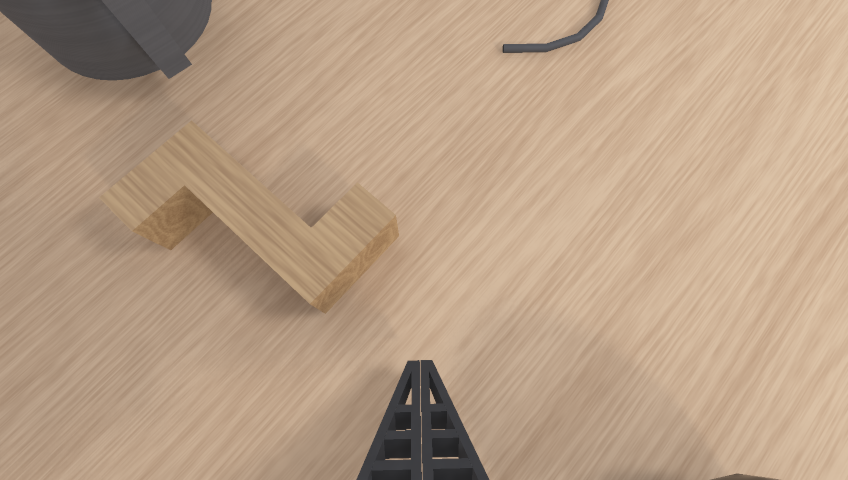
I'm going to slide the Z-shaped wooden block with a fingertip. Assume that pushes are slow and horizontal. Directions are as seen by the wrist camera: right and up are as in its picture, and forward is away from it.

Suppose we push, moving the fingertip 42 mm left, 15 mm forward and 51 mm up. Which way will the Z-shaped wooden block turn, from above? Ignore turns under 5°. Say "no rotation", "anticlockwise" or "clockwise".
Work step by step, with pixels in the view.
The push goes from (420, 367) to (317, 232).
In the view, it goes mostly up.
The center of mass is at (259, 218).
The push's line passes right of the center of mass.
Pushing up, right of the center of mass, turns it counterclockwise.
Answer: anticlockwise

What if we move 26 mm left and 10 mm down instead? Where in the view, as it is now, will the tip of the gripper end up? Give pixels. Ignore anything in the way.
(349, 393)
